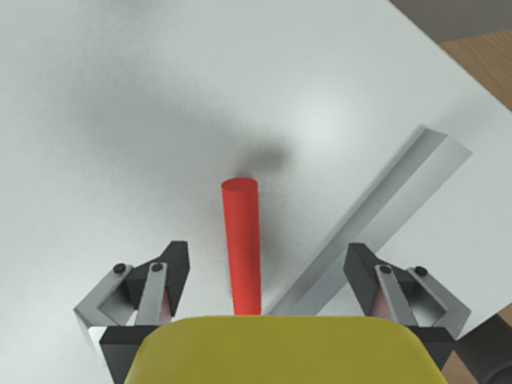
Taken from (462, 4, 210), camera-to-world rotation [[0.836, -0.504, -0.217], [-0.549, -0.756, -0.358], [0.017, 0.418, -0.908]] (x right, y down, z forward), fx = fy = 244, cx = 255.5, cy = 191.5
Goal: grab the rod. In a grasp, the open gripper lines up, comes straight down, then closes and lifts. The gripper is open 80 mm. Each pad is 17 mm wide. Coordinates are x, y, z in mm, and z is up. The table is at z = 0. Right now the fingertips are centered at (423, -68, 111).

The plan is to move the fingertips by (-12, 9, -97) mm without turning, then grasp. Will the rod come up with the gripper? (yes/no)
yes
